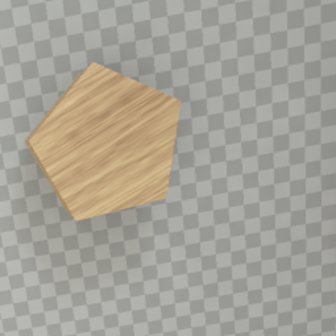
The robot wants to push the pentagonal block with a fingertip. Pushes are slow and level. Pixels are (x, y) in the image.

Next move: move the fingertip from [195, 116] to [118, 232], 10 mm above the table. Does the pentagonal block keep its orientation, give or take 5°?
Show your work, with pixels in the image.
In the image, it goes mostly down.
The center of mass is at [100, 146]. Projected to the push's height, it's at [96, 145].
The push's line passes right of the center of mass.
Pushing down, right of the center of mass, turns it clockwise.
Answer: No
